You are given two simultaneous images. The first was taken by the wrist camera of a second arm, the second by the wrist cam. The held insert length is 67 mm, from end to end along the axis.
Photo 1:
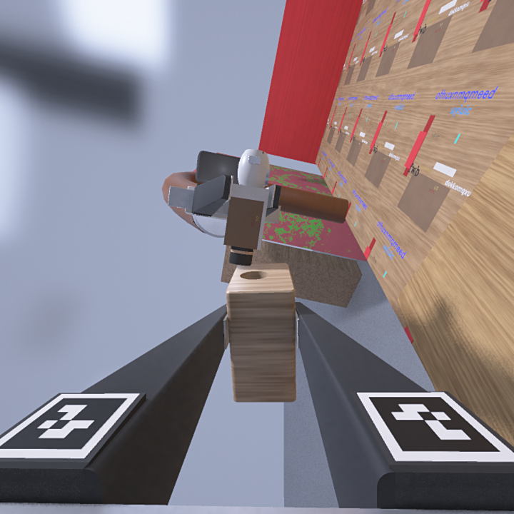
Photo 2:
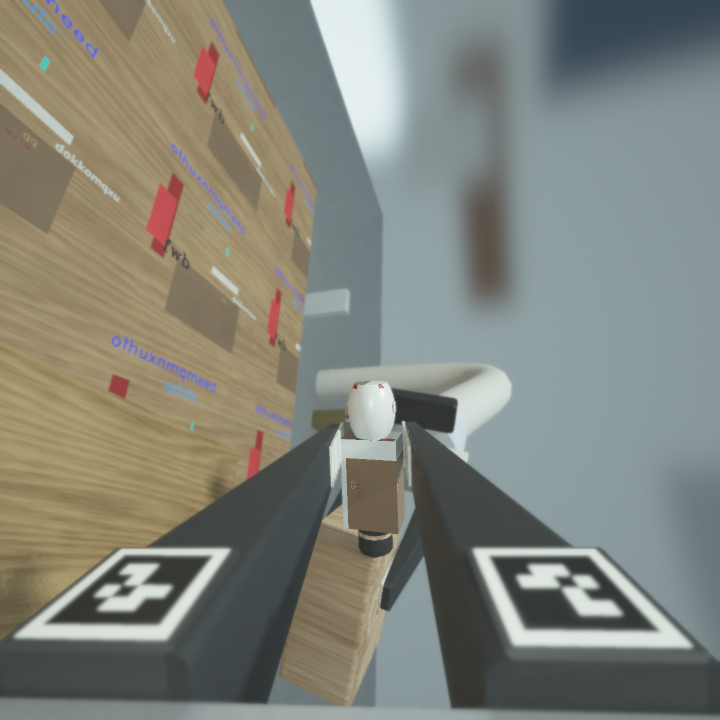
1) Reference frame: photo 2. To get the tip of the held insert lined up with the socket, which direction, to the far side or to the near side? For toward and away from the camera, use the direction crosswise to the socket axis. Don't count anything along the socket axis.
far side
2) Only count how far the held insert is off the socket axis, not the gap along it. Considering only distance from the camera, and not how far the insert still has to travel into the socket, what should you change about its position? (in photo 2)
Move it farther from the camera
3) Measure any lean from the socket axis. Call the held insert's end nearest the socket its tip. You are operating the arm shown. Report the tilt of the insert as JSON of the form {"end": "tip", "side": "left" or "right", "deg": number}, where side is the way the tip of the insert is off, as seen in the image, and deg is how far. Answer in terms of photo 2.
{"end": "tip", "side": "right", "deg": 12}
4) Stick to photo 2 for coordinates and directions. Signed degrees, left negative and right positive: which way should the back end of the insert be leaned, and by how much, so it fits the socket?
+12°
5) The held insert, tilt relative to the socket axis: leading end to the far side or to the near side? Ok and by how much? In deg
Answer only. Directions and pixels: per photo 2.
6° to the far side
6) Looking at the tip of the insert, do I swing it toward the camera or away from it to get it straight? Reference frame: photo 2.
Toward
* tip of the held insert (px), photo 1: (240, 263)
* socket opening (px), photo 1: (254, 275)
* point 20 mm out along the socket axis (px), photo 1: (252, 238)
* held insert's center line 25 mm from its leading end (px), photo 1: (245, 223)
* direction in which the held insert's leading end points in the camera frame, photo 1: [-0.15, 0.99, 0.09]
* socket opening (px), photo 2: (366, 528)
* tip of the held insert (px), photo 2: (375, 547)
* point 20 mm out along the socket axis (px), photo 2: (374, 484)
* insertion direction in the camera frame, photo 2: [-0.18, 0.98, -0.02]
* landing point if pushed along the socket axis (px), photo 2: (375, 551)
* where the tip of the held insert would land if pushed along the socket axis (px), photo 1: (240, 266)
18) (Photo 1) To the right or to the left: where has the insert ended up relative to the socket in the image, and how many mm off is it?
To the left, 7.9 mm
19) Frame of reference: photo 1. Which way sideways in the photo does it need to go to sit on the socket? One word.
right
